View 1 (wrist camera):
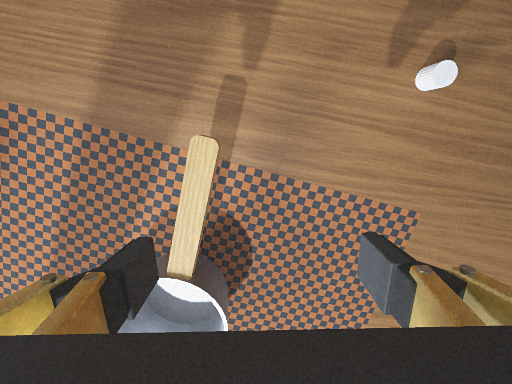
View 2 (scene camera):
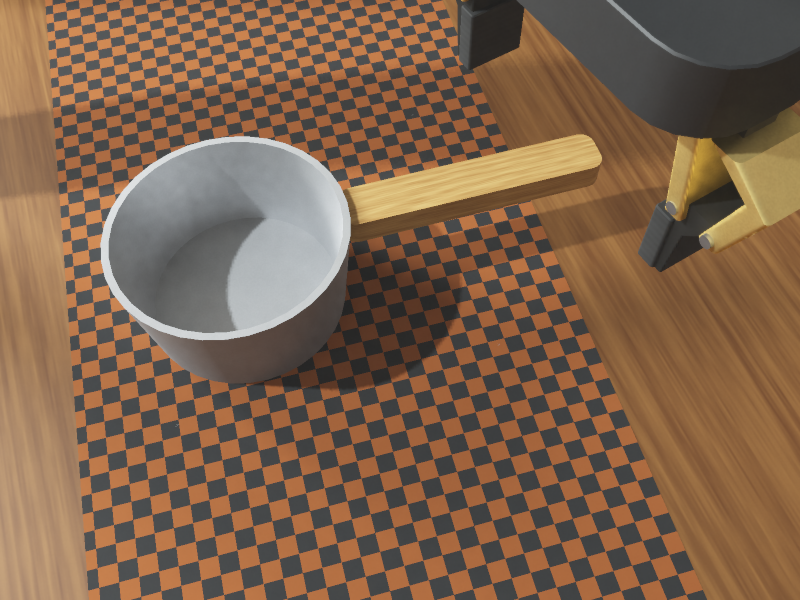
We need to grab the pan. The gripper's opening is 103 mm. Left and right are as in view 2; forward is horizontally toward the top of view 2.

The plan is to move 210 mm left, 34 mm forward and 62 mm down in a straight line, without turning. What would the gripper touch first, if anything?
Nothing
